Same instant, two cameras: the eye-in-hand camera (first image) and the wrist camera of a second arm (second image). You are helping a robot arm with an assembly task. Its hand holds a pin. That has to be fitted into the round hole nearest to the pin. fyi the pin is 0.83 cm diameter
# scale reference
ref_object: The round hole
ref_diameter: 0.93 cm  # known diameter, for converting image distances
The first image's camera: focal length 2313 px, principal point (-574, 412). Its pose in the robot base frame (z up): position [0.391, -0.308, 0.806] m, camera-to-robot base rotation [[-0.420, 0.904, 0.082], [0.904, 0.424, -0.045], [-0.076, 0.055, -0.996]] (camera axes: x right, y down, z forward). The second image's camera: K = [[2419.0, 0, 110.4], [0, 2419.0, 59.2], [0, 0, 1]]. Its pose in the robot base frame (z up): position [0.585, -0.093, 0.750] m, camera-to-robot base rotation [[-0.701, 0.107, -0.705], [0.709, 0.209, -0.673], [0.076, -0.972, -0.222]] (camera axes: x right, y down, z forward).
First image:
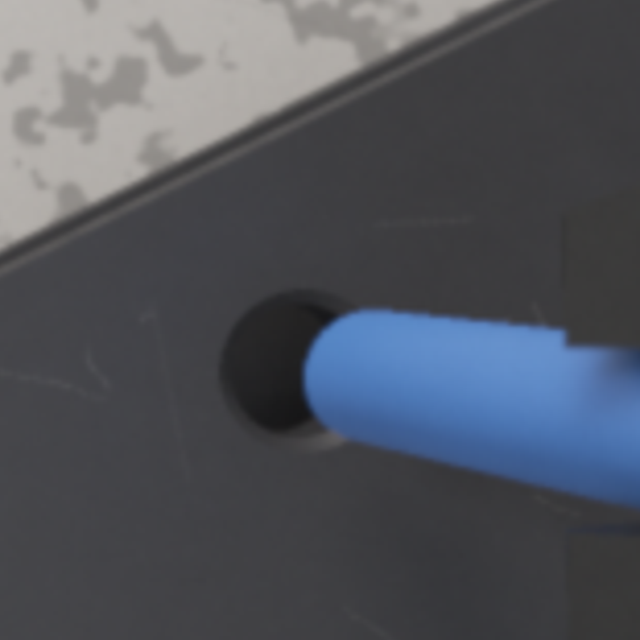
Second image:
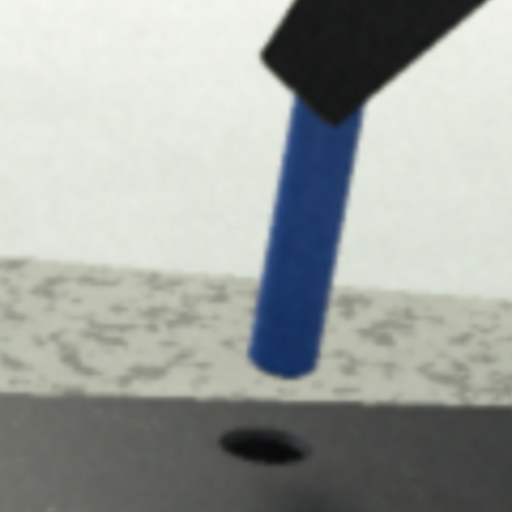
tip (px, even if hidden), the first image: (364, 375)
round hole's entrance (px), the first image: (303, 371)
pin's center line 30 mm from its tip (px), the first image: (609, 417)
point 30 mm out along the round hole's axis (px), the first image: (466, 391)
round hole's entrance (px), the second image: (265, 445)
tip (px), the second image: (280, 367)
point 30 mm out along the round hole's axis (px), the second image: (289, 201)
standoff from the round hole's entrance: 0.010 m
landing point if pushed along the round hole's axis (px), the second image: (273, 447)
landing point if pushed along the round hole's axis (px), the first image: (316, 369)
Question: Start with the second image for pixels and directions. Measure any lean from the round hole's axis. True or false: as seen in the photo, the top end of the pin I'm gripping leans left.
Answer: False
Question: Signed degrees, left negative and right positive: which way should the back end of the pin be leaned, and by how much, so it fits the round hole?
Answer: -4°
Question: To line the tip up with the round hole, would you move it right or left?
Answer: left
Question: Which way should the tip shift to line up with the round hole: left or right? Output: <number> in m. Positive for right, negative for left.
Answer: -0.001
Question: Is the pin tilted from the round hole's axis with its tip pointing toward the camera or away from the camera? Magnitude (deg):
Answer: away, 3°
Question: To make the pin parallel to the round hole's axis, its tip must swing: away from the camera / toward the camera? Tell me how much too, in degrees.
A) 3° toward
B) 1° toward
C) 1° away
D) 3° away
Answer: A
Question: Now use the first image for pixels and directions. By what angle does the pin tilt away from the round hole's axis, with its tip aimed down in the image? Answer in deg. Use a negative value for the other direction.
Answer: -1
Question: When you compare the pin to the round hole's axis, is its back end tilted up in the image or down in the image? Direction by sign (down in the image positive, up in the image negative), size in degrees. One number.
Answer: +1
